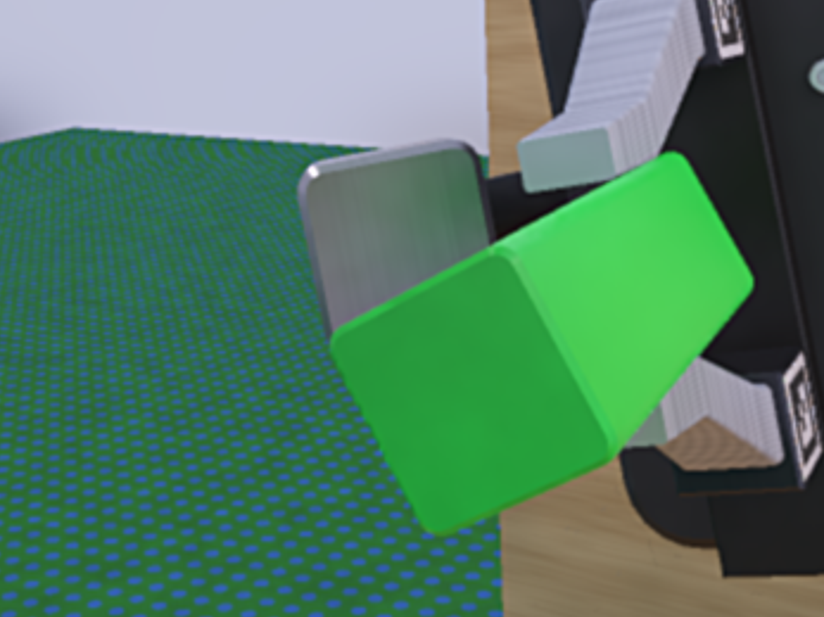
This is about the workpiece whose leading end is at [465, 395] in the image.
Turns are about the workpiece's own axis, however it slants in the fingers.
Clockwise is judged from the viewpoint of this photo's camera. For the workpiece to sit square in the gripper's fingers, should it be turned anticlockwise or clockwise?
clockwise

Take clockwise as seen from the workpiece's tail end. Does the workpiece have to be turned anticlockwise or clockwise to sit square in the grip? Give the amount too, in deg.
anticlockwise, 19°

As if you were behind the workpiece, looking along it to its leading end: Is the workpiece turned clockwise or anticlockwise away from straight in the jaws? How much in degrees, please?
clockwise, 19°
